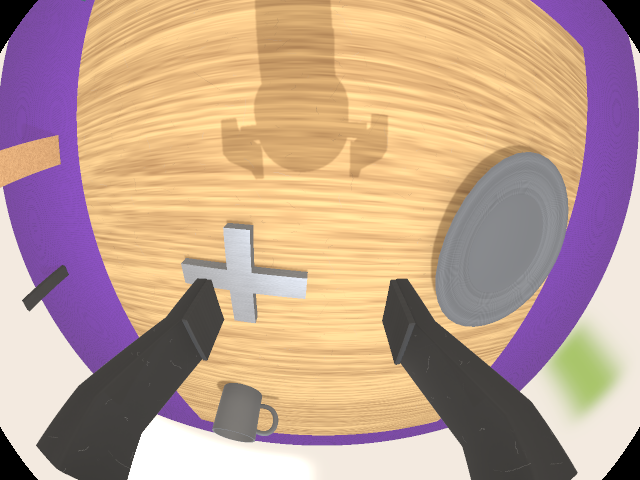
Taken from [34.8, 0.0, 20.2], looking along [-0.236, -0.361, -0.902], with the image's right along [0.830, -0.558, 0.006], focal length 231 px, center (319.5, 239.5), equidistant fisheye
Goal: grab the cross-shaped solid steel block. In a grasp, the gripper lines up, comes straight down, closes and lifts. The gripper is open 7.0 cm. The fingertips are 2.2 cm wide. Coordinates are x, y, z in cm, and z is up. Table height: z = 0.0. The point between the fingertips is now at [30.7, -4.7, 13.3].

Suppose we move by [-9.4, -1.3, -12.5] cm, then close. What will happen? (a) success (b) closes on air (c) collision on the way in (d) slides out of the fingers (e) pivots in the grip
c

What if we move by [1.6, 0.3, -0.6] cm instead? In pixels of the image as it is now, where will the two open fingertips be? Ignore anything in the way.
[241, 271] and [412, 269]

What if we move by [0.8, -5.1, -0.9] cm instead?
[305, 345] and [428, 336]

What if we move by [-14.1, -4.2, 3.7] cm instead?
[147, 422] and [223, 447]

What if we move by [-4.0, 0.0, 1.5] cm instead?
[163, 347] and [305, 365]

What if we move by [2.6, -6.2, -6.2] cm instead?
[337, 285] and [427, 281]

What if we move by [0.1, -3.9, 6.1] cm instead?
[262, 474] and [453, 455]

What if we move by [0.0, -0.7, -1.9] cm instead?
[240, 285] and [382, 285]
